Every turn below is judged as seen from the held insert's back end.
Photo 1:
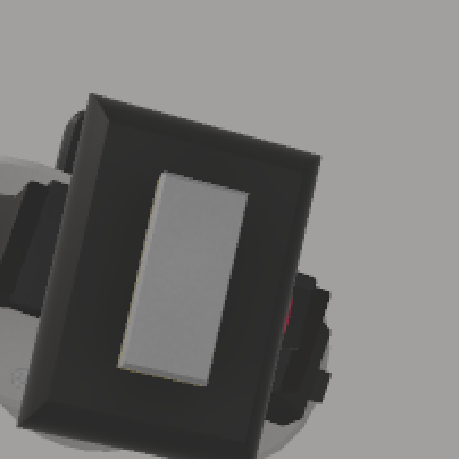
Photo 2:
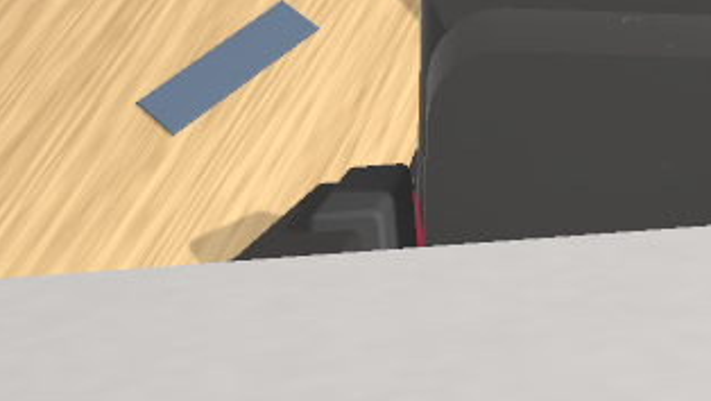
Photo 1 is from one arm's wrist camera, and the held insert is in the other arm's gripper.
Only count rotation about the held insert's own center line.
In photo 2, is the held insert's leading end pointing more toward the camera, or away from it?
away

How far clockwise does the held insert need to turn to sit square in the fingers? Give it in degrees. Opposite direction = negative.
-6

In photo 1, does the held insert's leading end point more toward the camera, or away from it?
toward
